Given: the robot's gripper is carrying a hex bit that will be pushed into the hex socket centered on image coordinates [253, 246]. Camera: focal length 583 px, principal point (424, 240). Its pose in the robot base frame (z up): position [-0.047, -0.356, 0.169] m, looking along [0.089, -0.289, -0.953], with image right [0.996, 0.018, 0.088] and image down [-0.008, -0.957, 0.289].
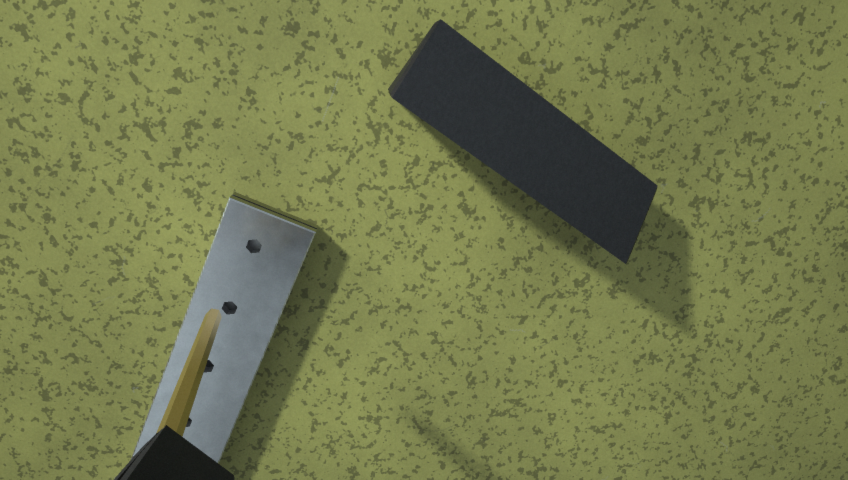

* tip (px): (213, 315)
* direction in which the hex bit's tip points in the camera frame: [-0.22, -0.20, 0.95]
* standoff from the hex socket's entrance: 31.6 mm
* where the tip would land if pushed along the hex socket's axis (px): (242, 269)
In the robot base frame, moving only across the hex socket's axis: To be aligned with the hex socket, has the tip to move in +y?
yes
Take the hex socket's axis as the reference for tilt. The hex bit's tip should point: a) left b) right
b
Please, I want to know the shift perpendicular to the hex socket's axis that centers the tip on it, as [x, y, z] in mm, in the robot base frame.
[3.8, 7.0, 0.0]
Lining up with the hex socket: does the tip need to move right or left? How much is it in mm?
right, 3.9 mm
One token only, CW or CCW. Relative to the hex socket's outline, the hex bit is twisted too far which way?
CW
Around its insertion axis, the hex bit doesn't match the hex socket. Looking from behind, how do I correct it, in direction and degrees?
Counter-clockwise by 22.3°
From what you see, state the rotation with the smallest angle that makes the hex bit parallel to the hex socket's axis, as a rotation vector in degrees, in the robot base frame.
[5, -8, 0]
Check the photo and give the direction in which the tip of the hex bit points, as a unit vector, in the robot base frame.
[-0.13, -0.08, -0.99]
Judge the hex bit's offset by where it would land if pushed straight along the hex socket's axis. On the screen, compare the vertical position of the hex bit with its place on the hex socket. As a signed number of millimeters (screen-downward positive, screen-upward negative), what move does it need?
-6.9 mm
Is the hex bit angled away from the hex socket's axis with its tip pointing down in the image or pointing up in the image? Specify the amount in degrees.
down, 4.6°
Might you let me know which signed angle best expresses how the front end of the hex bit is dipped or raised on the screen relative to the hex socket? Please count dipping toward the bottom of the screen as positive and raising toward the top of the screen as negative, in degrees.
+4.6°
